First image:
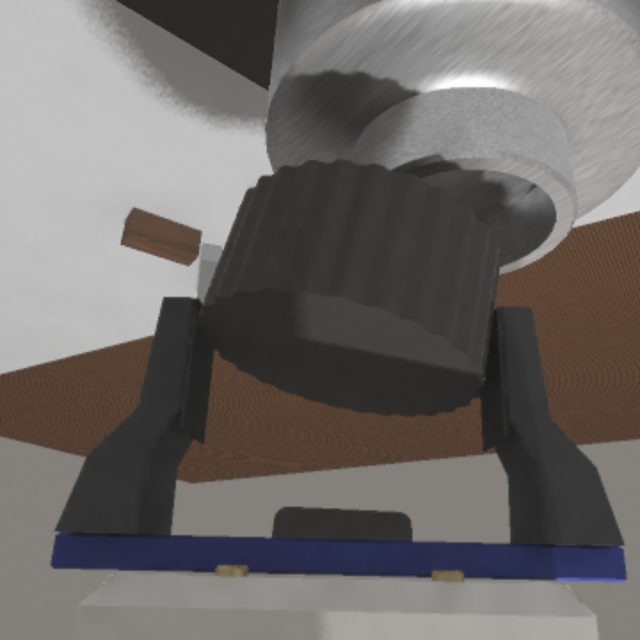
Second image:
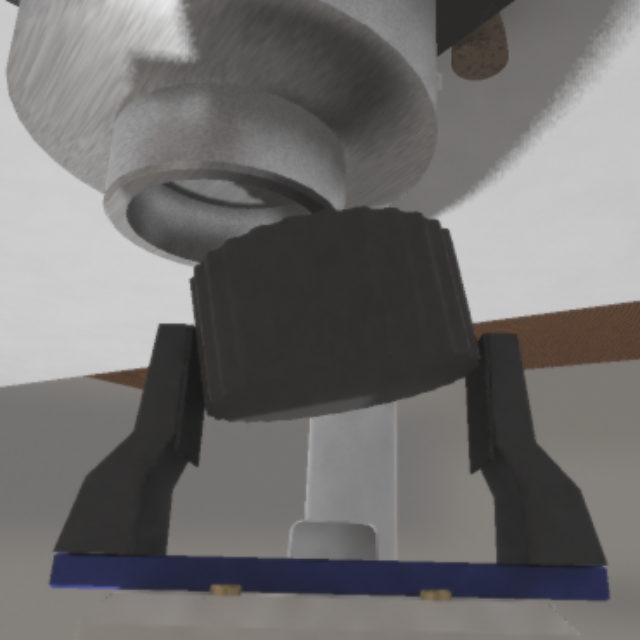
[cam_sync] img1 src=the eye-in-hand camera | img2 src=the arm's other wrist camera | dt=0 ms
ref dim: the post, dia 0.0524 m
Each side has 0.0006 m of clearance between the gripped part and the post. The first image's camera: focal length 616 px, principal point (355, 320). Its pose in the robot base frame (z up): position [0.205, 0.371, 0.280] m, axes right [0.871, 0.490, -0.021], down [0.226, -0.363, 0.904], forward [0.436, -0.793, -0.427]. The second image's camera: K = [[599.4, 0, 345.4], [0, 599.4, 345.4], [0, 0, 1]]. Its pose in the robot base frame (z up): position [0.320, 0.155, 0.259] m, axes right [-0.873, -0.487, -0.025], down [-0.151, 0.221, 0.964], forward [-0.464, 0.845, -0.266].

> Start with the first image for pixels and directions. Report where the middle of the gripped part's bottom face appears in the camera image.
(366, 250)
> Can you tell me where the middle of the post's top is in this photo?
(460, 229)
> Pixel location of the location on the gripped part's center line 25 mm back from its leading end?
(340, 350)
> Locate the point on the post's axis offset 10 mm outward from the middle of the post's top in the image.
(462, 266)
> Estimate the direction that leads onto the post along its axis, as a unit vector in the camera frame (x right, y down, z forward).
[0.02, -0.90, 0.43]
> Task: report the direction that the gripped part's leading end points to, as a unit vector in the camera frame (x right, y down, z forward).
[0.22, -0.87, 0.43]
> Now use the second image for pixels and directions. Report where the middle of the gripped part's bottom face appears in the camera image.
(323, 271)
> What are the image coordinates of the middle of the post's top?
(227, 230)
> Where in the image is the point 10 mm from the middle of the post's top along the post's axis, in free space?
(223, 271)
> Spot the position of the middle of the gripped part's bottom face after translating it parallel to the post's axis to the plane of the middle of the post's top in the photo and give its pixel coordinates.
(324, 238)
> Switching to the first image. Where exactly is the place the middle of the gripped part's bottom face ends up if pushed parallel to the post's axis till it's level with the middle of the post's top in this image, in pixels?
(367, 220)
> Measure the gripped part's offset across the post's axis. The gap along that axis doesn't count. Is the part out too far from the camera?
No
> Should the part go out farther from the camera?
Yes
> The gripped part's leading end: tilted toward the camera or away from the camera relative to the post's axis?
away
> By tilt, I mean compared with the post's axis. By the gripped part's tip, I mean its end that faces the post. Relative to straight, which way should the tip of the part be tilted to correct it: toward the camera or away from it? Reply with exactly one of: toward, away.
toward
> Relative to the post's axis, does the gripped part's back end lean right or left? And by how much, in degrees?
left, 12 deg
